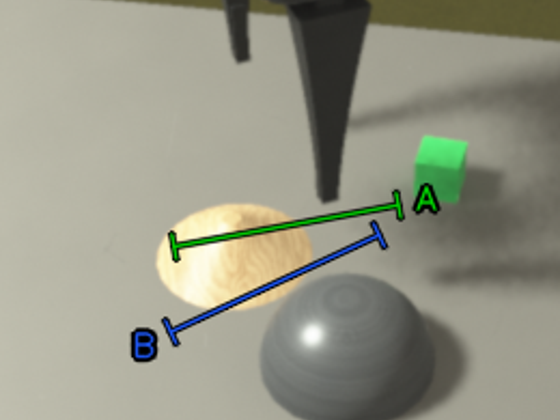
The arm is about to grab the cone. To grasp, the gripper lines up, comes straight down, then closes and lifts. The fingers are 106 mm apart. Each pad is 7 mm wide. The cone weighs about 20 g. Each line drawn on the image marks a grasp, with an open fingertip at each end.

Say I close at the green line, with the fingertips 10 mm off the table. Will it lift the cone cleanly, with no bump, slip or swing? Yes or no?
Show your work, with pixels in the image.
Open fingertips: (174, 246) and (398, 205)
Way in: clear.
The fingers overlap it by 12 mm from their tips.
They meet a corner or a slope.
That's too steep for friction to hold.
Answer: No
